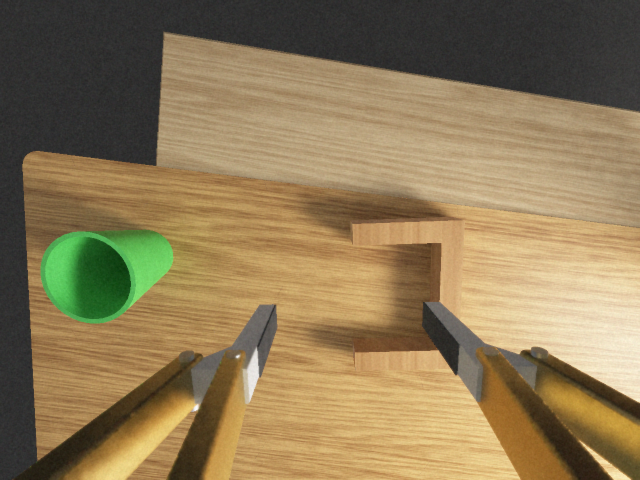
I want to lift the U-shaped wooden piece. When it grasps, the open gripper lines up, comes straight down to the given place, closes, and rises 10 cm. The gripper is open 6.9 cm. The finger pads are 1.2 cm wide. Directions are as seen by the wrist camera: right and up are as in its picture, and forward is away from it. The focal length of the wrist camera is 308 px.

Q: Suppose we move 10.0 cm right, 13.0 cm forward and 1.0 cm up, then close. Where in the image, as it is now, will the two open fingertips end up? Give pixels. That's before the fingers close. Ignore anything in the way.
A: (408, 269) and (486, 267)

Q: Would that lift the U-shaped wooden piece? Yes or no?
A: Yes

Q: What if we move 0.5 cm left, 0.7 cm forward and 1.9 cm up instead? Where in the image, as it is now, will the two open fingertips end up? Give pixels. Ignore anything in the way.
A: (269, 274) and (408, 272)

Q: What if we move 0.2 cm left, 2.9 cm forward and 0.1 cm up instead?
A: (280, 301) and (401, 300)

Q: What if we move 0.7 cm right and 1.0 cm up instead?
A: (290, 295) and (436, 293)

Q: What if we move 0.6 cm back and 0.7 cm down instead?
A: (274, 335) and (427, 333)

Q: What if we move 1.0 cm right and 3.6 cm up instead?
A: (297, 241) and (443, 238)

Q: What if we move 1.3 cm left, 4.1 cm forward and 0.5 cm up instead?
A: (264, 292) and (378, 290)

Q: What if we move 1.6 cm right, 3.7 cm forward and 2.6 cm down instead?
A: (312, 345) and (429, 343)
